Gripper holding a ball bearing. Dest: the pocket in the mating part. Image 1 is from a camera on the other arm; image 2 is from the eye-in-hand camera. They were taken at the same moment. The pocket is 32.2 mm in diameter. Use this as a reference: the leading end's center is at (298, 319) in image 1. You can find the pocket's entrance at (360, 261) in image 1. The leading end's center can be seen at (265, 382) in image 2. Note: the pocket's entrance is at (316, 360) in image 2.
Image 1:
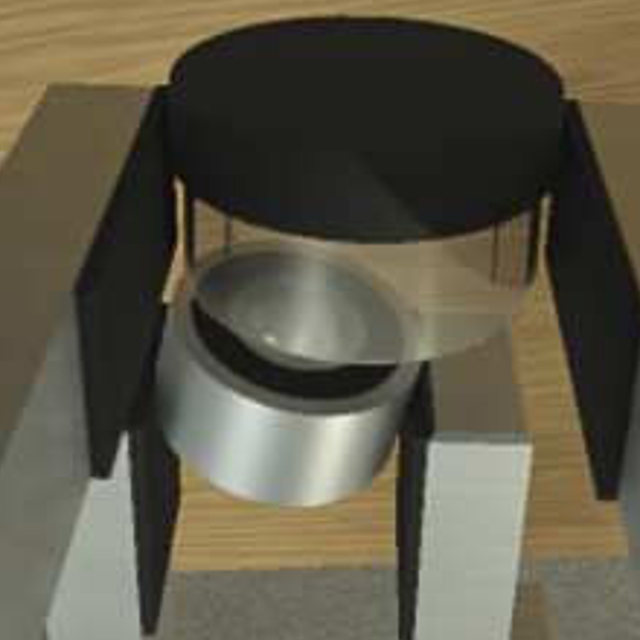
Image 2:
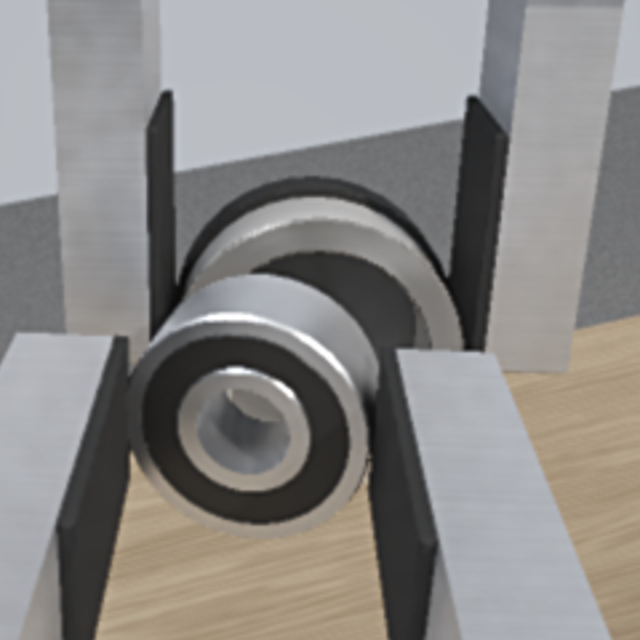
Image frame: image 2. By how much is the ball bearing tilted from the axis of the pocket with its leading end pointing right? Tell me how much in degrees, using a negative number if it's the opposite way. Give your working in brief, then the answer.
Leading end at (265, 382)
10 mm back along its center line: (248, 419)
If it were straight, that would be at (265, 413)
The difference has a component of 17.2 px left
At about 7.95 px/mm, that's 17.2 / 7.95 = 2.2 mm
Its rear end leans asin(2.2 / 10) = 13° that way, so its leading end points right
Answer: 13

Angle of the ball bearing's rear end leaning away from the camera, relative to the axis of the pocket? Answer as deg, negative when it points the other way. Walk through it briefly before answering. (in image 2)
Leading end at (265, 382)
10 mm back along its center line: (248, 419)
If it were straight, that would be at (265, 413)
The difference has a component of 6.1 px away from the camera
At about 7.4 px/mm, that's 6.1 / 7.4 = 0.8 mm
Its rear end leans asin(0.8 / 10) = 5° that way, so its leading end points towards the camera
Answer: 5

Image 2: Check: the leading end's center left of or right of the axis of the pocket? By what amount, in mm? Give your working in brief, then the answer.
Leading end at (265, 382), pocket at (316, 360)
Gap along the axis ≈ 8.2 mm
Pushed straight in, it lands at (265, 360)
Its miss has a component of 50.5 px left
Scale that way ≈ 6.99 px/mm
Offset = 50.5 / 6.99 = 7.2 mm
Answer: Left, 7.2 mm
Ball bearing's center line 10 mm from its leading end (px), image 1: (281, 383)
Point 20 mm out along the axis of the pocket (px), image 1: (355, 406)
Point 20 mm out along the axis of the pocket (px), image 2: (324, 419)
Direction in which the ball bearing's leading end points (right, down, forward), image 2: [0.24, -0.32, 0.92]
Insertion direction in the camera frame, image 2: [0.03, -0.23, 0.97]
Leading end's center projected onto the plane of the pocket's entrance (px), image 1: (299, 257)
